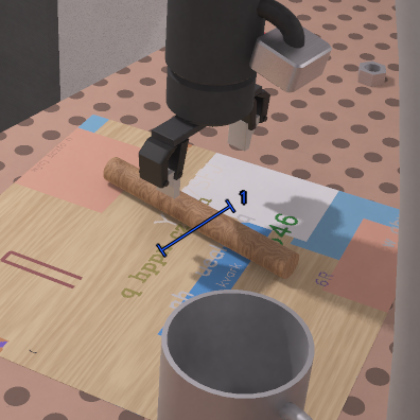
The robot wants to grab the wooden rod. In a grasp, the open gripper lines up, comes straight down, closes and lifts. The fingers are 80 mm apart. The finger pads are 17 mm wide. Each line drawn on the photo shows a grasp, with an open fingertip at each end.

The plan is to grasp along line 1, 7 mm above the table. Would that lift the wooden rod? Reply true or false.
true
